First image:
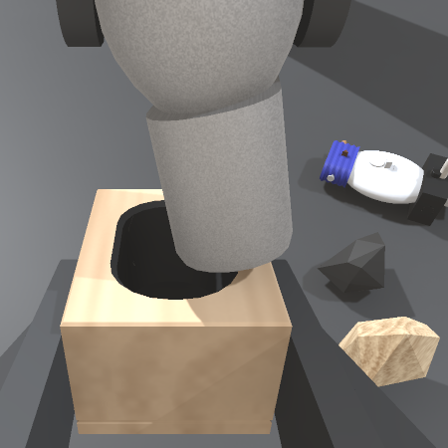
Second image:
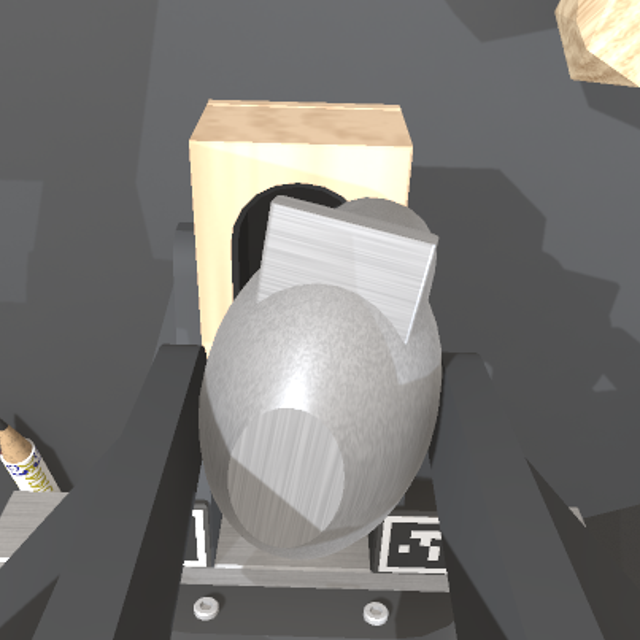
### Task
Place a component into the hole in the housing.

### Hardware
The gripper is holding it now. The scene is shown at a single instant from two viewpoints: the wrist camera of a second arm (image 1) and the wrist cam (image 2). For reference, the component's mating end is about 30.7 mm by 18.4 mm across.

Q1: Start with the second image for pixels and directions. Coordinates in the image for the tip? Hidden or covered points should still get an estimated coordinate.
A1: [365, 293]

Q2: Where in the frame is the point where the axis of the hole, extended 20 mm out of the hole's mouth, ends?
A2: [294, 352]

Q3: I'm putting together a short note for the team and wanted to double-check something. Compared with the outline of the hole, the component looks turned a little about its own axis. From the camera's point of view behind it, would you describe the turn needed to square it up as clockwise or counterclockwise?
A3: Counterclockwise

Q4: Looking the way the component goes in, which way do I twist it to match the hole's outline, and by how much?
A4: Counterclockwise, 9°

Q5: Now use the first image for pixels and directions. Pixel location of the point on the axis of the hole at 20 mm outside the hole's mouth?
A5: [175, 125]

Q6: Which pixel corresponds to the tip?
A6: [235, 228]

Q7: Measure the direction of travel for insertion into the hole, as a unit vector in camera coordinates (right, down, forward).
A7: [0.00, 0.80, 0.59]

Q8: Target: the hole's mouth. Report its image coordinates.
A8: [173, 241]

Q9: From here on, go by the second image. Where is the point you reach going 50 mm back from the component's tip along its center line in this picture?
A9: [286, 477]

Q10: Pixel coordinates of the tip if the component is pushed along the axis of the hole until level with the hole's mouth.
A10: [365, 286]

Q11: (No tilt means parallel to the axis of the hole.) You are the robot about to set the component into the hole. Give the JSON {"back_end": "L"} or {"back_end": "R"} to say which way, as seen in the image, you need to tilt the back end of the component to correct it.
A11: {"back_end": "R"}

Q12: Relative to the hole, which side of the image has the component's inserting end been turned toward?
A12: Right

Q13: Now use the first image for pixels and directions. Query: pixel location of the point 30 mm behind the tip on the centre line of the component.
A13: [206, 33]

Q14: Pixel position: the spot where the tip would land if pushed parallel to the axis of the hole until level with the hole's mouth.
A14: [234, 240]

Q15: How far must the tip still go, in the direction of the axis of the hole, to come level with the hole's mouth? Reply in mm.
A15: 2 mm

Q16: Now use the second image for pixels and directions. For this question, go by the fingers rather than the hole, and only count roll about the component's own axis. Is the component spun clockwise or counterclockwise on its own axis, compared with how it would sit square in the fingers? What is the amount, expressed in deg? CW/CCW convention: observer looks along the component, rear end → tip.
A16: clockwise, 9°

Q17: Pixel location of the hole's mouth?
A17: [298, 286]

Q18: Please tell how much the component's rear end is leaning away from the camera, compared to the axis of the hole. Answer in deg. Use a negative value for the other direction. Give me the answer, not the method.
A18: -6

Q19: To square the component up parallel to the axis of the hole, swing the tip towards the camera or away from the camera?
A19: towards

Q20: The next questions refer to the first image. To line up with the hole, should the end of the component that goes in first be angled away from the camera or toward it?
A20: away

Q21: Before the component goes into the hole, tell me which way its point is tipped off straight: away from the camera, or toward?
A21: Toward
